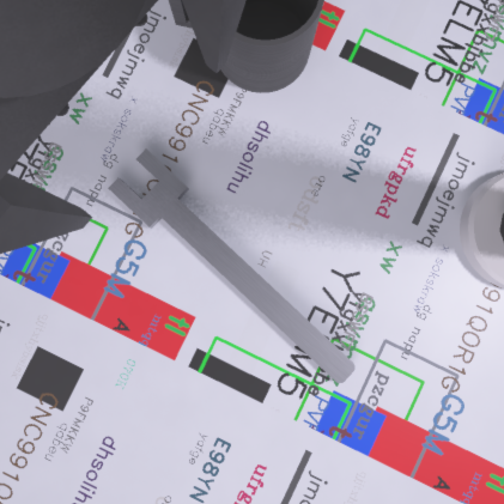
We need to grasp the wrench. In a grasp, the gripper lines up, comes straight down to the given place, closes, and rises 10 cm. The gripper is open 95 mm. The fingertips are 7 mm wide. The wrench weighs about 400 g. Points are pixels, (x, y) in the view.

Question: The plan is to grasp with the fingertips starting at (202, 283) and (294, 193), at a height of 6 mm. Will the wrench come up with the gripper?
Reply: Yes
